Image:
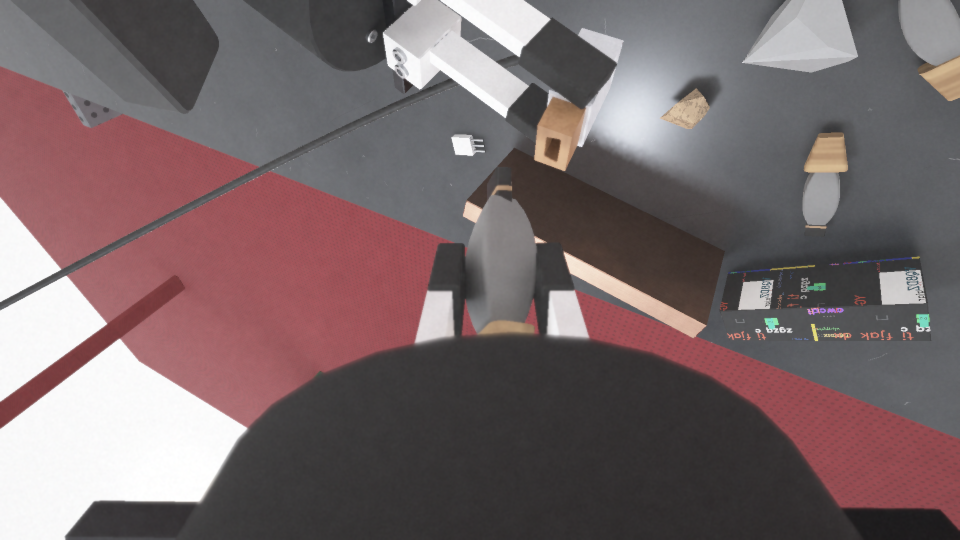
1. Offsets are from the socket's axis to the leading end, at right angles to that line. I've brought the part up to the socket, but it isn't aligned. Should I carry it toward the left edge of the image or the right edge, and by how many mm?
The right edge, 11 mm
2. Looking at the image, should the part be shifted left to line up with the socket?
No
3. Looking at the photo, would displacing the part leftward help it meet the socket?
No
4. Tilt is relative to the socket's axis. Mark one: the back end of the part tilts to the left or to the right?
right
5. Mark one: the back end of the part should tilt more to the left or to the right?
left
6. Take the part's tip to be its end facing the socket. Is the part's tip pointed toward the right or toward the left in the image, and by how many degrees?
Toward the left, 23°
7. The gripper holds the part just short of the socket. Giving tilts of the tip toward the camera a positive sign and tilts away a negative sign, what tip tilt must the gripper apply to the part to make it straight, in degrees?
+12°
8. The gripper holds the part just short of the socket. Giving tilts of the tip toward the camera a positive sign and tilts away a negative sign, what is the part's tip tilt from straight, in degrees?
-12°
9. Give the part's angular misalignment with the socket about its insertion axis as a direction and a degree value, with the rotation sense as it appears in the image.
clockwise 20 deg
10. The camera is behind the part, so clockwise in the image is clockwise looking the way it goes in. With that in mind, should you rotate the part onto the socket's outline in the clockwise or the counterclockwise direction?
Rotate it in the counterclockwise direction.
